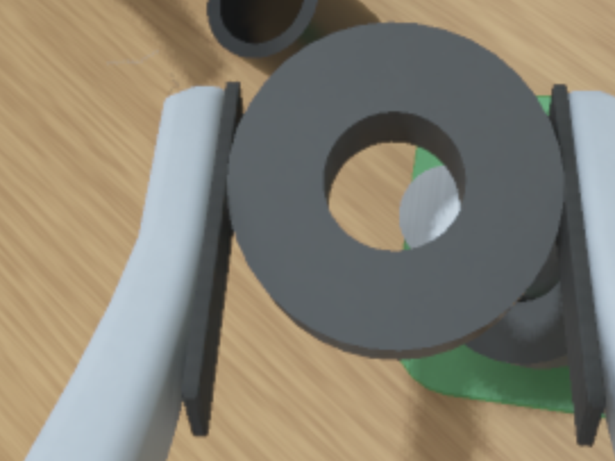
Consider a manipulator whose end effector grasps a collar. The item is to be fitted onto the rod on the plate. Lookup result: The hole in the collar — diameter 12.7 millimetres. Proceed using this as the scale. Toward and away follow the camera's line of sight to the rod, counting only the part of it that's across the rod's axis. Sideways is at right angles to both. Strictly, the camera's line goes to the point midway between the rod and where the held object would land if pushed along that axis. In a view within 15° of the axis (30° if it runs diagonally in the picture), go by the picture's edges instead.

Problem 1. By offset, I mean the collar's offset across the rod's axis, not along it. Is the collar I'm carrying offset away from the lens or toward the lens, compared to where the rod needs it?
It's offset toward the lens.
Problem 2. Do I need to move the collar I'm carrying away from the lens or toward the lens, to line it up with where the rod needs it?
I need to move it away from the lens.
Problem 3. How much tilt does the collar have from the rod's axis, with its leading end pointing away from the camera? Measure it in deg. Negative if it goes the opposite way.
18
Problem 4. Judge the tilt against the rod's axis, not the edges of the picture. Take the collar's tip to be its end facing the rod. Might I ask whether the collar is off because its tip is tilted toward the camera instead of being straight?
No
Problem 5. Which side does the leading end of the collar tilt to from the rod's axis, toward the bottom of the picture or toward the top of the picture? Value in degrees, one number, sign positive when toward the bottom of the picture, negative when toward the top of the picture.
11
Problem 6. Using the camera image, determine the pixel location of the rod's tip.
(444, 213)
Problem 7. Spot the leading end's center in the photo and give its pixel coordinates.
(394, 205)
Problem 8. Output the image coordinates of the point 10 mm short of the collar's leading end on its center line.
(394, 181)
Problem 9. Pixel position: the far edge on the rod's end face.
(405, 191)
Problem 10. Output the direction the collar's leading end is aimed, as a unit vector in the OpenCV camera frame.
[0.04, 0.26, 0.96]
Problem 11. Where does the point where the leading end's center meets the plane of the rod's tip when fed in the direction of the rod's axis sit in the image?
(463, 241)
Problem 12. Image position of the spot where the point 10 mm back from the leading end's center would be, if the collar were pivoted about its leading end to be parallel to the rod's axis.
(354, 184)
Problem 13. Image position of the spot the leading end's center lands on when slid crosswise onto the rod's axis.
(373, 173)
